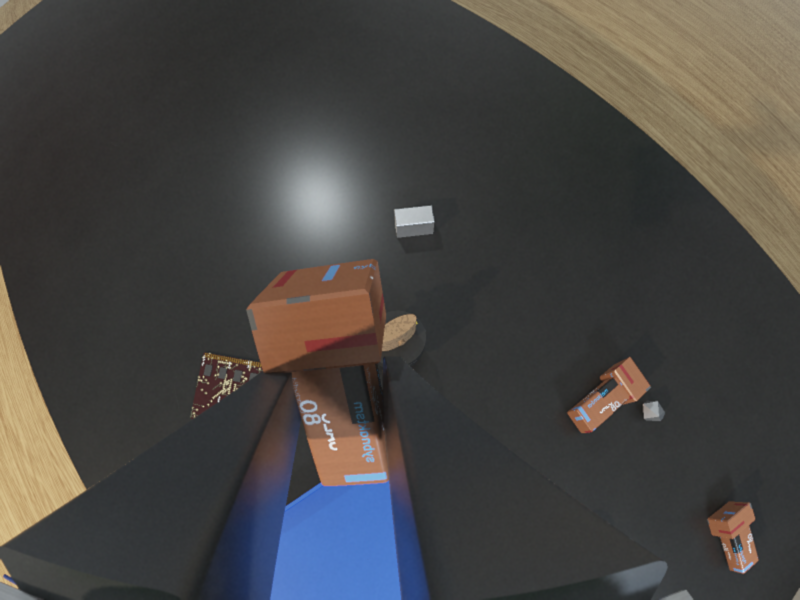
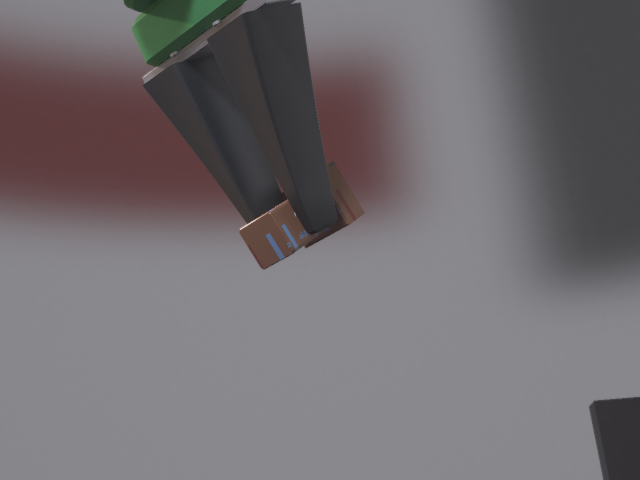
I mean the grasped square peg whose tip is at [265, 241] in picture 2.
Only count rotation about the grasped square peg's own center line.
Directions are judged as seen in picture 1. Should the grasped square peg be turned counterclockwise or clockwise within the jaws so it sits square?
counterclockwise
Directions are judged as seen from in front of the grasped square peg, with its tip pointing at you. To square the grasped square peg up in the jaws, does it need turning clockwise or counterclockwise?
clockwise
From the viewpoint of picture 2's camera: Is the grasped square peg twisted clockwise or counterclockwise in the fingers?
counterclockwise
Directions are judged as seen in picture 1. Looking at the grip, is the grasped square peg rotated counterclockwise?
no
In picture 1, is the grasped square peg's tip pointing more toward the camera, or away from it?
away
